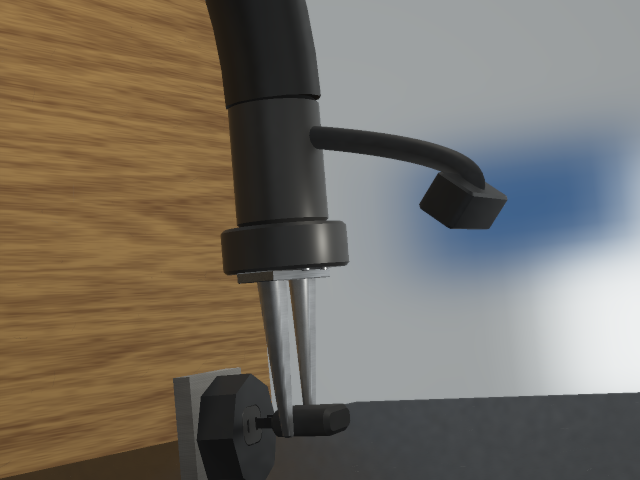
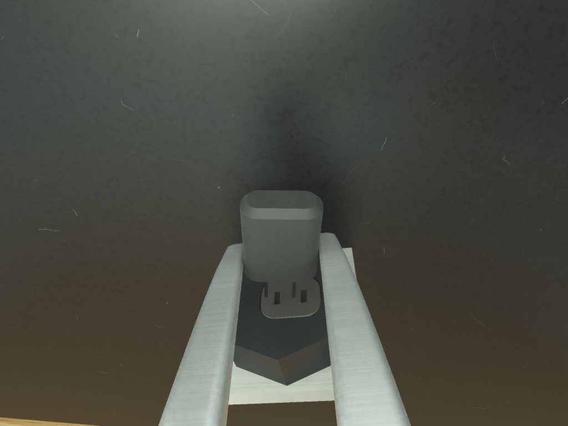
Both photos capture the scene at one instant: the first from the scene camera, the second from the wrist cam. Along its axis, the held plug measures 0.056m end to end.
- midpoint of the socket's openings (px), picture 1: (252, 424)
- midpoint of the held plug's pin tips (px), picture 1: (262, 421)
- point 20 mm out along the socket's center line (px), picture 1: (282, 423)
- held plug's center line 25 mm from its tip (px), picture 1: (296, 420)
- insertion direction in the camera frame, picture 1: [-0.94, 0.12, 0.32]
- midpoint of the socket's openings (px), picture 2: (290, 296)
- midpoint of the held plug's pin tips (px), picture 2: (279, 292)
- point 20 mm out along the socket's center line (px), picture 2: (283, 269)
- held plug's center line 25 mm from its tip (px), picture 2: (280, 256)
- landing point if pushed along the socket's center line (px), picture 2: (281, 299)
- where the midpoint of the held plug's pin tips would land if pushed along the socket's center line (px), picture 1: (254, 422)
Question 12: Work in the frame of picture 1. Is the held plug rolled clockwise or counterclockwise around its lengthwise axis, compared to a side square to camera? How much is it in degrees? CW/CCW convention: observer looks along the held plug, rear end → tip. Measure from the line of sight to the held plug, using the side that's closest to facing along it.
counterclockwise, 9°
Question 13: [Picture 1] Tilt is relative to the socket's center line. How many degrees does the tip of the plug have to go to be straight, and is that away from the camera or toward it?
10°, toward the camera
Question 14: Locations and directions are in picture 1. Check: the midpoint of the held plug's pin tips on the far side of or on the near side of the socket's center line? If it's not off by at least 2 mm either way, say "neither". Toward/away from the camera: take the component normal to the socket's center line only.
far side
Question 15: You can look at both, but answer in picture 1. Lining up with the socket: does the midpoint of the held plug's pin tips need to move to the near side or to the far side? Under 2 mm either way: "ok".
near side
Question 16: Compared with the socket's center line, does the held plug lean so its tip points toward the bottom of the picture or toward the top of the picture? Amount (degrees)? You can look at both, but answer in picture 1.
up, 1°
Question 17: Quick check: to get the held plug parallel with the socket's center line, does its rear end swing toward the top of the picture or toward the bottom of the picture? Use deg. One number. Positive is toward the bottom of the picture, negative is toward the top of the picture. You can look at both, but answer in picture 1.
-1
